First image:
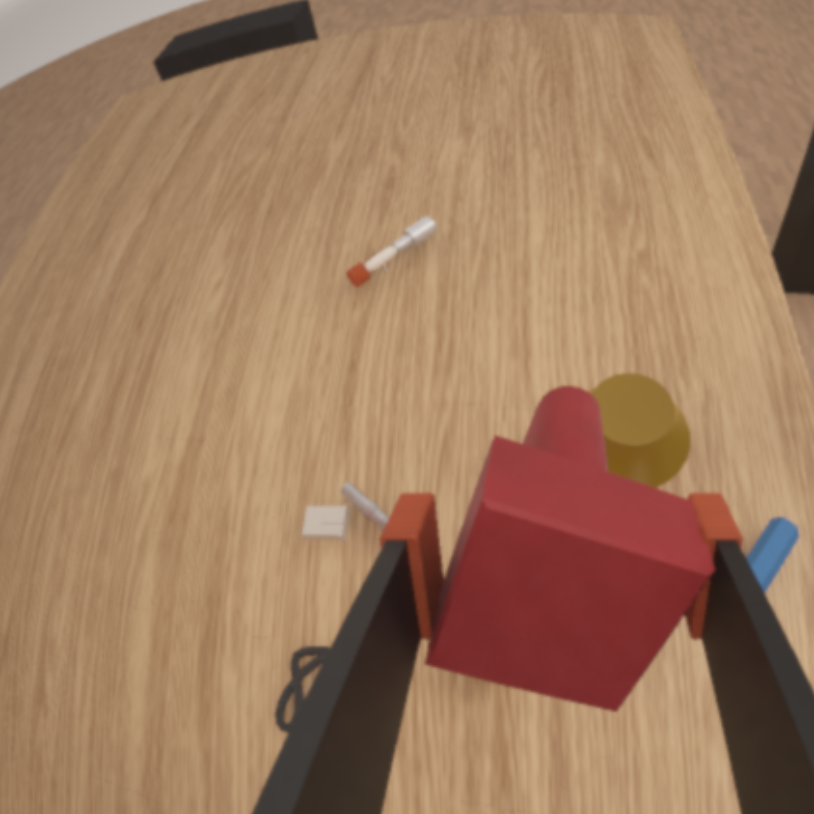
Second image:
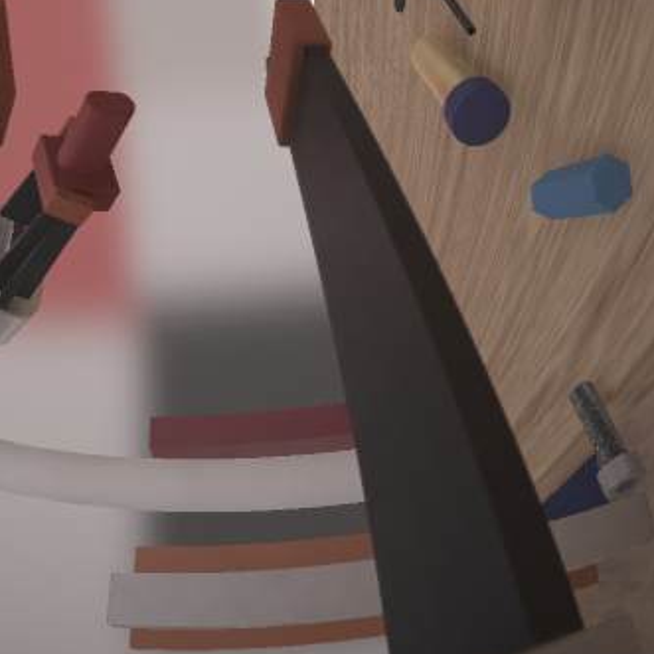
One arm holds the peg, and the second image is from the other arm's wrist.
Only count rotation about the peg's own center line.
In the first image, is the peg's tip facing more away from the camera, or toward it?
away
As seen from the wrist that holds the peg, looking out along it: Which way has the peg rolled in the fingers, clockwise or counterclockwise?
clockwise
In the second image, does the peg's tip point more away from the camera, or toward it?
toward
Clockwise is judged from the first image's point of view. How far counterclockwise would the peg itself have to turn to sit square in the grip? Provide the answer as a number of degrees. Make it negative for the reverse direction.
+21
